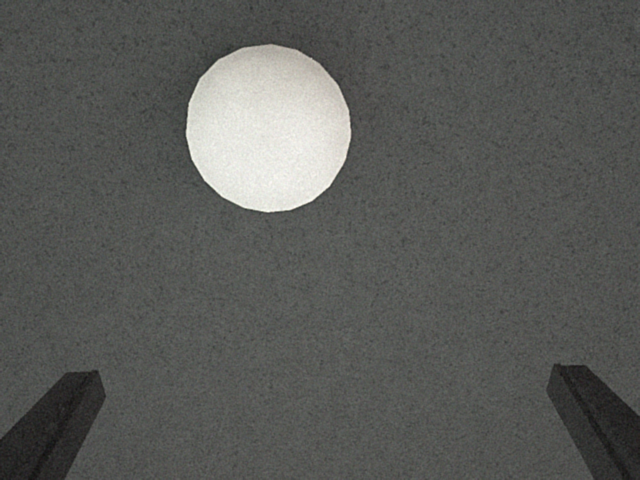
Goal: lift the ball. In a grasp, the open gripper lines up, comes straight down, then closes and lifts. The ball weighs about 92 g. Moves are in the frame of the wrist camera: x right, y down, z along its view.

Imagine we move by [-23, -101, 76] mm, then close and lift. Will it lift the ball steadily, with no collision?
No

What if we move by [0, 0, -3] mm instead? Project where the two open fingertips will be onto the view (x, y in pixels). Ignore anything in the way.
[97, 386] and [554, 380]

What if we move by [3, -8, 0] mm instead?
[120, 343] and [565, 337]
